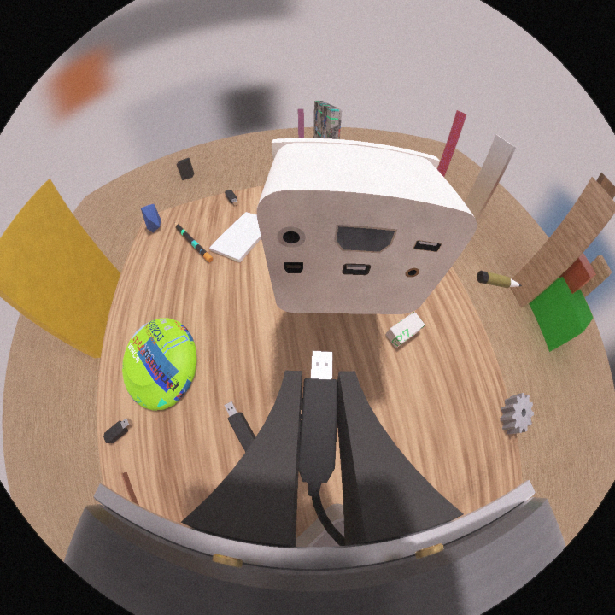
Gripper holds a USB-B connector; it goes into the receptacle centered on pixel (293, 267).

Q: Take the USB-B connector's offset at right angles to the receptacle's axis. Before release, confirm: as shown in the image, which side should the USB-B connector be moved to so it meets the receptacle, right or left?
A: Left
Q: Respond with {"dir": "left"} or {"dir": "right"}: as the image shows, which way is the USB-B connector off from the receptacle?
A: {"dir": "right"}
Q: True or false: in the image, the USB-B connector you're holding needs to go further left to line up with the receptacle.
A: True
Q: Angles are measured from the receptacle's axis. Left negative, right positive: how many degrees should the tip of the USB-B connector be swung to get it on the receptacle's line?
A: -2.8°
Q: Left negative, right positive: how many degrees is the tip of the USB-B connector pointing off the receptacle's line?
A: 2.8°
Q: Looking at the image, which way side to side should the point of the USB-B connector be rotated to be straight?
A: Left
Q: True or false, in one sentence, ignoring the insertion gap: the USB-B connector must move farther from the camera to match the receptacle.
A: False, it must not move farther from the camera.
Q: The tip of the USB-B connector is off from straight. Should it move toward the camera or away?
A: toward
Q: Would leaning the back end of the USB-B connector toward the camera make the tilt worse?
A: Yes
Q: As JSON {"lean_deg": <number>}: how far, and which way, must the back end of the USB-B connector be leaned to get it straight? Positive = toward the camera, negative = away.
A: {"lean_deg": -4.6}
